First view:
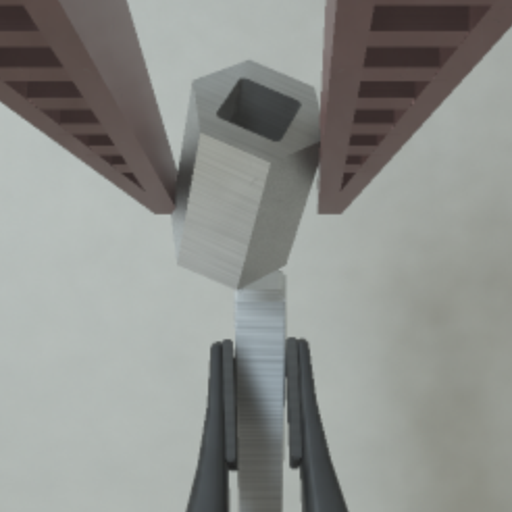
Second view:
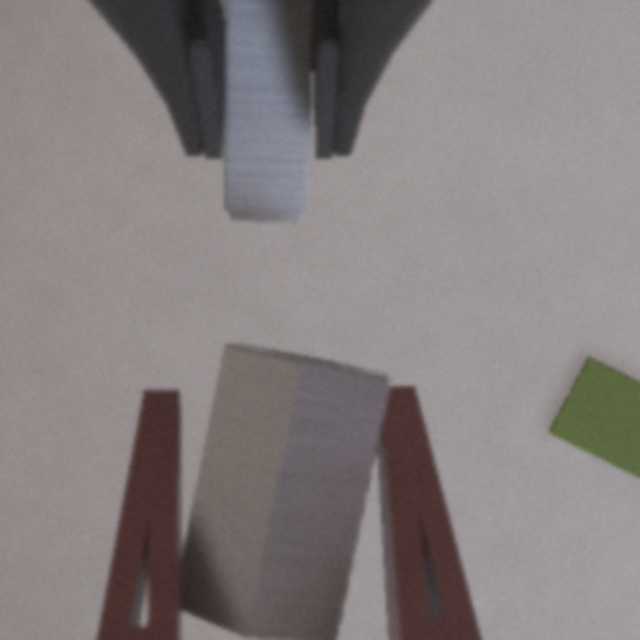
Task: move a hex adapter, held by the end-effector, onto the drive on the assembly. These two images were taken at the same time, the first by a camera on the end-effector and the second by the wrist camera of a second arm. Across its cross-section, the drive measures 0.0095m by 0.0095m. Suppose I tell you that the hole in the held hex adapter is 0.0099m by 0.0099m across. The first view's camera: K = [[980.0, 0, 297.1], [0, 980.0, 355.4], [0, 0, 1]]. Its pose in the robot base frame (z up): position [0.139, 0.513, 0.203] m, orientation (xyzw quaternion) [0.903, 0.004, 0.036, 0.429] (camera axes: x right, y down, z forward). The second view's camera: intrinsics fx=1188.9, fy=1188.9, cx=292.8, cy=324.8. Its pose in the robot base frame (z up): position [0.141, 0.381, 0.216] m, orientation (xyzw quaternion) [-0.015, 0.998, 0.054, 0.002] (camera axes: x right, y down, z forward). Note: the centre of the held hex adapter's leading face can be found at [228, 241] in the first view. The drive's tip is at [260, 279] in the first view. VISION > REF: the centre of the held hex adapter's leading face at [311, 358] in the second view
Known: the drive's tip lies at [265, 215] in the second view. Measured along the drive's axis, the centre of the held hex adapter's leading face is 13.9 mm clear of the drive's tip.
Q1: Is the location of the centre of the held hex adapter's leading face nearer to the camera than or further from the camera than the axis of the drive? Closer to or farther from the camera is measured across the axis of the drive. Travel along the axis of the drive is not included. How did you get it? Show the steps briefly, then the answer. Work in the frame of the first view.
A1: The first view: leading end at [228, 241], drive at [260, 279]
The second view: leading end at [311, 358], drive at [265, 215]
Let g be the gap along the axis, d the offset away from the first view's camera, and s the offset to the right in the first view
s ≈ -5.6 mm
In the first view it looks 6.4 mm out along the axis: 0.84 g + 0.54 d + 0.01 s = 6.4
In the second view it looks 15.8 mm out along the axis: 0.97 g - 0.25 d = 15.8
Solving: g = 13.8 mm, d = -9.6 mm
Final answer: nearer
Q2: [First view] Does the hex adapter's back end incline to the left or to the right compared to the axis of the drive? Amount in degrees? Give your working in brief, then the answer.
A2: Leading end at [228, 241]
20 mm back along its center line: [248, 155]
If it were straight, that would be at [225, 128]
The difference has a component of 23.0 px to the right
At about 6.6 px/mm, that's 23.0 / 6.6 = 3.5 mm
Its back end leans asin(3.5 / 20) = 10° that way, so its leading end points to the left
Final answer: right, 10°
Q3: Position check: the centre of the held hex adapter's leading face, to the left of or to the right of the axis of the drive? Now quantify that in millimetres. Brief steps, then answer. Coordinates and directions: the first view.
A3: Leading end at [228, 241], drive at [260, 279]
Gap along the axis ≈ 13.9 mm
Pushed straight on, it lands at [229, 310]
Its miss has a component of 31.2 px to the left
Scale that way ≈ 5.6 px/mm
Offset = 31.2 / 5.6 = 5.6 mm
Final answer: left, 5.6 mm
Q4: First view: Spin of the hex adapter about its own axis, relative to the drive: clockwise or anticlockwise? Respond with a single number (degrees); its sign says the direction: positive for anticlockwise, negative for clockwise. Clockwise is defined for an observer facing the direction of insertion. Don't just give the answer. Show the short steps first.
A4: Across its leading end, its midline runs from [174, 218] to [282, 264]
Matched to the drive, that would run from [169, 232] to [286, 250]
So it's rolled about 20° clockwise
Final answer: -20
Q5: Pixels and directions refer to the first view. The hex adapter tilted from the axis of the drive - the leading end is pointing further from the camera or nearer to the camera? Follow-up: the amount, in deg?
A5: further, 19°
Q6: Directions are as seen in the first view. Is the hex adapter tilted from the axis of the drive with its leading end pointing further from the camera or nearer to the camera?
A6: further
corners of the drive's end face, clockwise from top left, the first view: [239, 268], [281, 268], [282, 291], [238, 291]
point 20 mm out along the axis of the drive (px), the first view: [260, 181]
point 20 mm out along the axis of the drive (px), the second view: [261, 376]
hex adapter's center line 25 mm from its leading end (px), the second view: [266, 578]
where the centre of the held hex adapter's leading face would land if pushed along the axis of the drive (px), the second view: [315, 238]
